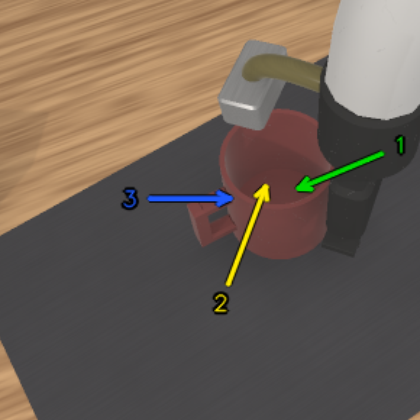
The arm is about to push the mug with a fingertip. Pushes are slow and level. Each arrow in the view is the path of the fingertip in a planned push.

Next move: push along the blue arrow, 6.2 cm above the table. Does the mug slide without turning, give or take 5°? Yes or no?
No

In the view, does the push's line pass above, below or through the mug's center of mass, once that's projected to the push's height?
Below it

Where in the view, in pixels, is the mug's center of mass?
[272, 194]

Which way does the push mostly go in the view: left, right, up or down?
right

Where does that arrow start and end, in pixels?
From [149, 198] to [229, 198]
